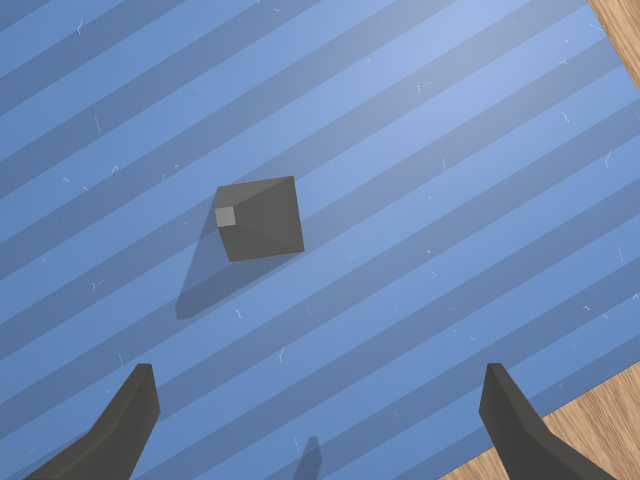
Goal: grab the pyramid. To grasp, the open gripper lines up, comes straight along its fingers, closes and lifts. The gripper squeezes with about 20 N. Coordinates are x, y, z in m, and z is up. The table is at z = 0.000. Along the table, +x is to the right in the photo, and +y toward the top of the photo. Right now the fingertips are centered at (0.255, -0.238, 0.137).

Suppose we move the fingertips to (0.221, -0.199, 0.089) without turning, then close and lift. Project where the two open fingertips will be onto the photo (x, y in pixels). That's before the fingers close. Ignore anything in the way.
(119, 253) and (360, 253)

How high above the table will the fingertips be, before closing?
0.089 m

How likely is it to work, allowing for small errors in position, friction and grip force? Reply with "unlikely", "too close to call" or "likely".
unlikely

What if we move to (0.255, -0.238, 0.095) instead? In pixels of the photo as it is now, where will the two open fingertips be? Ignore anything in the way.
(195, 349) and (443, 348)

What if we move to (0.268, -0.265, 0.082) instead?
(234, 400) and (463, 400)

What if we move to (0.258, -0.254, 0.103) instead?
(199, 397) and (457, 397)

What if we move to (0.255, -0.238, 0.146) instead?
(144, 401) and (494, 401)

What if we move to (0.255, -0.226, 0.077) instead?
(207, 312) and (431, 312)

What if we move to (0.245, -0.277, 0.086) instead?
(181, 431) and (414, 430)

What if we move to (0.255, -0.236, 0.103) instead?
(189, 351) and (449, 351)
